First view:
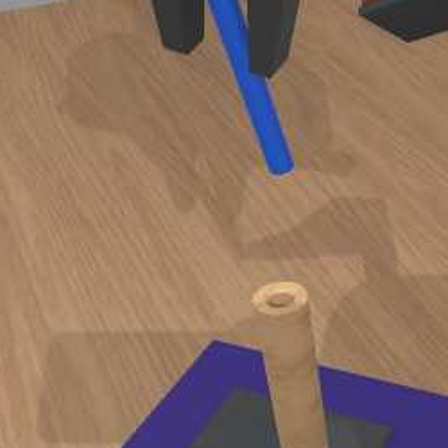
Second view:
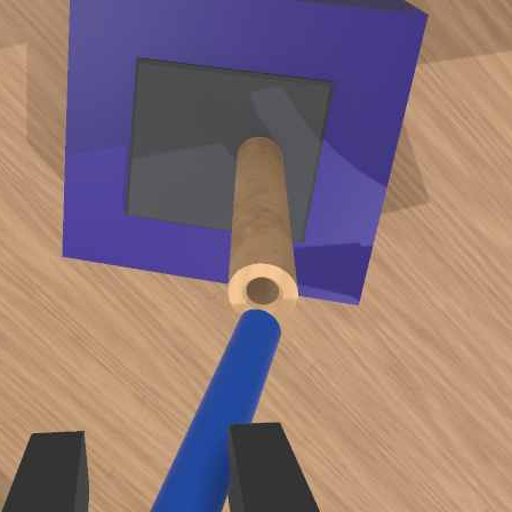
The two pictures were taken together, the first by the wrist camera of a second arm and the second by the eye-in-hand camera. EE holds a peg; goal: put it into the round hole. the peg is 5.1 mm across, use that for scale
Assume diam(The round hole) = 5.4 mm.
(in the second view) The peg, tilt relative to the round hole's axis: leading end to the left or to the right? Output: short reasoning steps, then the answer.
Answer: Leading end at [260, 325]
20 mm back along its center line: [208, 457]
If it were straight, that would be at [263, 482]
The difference has a component of 55.2 px to the left
At about 11.47 px/mm, that's 55.2 / 11.47 = 4.8 mm
Its rear end leans asin(4.8 / 20) = 14° that way, so its leading end points to the right
So: Right
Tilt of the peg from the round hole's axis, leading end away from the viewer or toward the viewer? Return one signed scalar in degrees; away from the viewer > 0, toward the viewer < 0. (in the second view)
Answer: 5
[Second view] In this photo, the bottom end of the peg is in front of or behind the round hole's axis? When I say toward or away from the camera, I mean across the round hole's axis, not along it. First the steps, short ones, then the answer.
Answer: The second view: leading end at [260, 325], round hole at [262, 293]
The first view: leading end at [282, 171], round hole at [280, 297]
Let g be the gap along the axis, d the offset away from the second view's camera, and s the offset to the right in the second view
s ≈ -0.3 mm
In the second view it looks 3.7 mm out along the axis: 0.6 g + 0.8 d = 3.7
In the first view it looks 24.6 mm out along the axis: 0.81 g - 0.54 d - 0.24 s = 24.6
Solving: g = 22.2 mm, d = -12.1 mm
So: In front
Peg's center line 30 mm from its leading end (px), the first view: [226, 11]
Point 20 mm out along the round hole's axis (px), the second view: [264, 390]
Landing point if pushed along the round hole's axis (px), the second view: [259, 228]
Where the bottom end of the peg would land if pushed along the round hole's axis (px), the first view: [296, 264]
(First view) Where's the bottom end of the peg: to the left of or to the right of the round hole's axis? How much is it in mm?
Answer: Right, 4.4 mm
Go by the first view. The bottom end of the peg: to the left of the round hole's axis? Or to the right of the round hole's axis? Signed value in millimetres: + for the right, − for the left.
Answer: 4.4
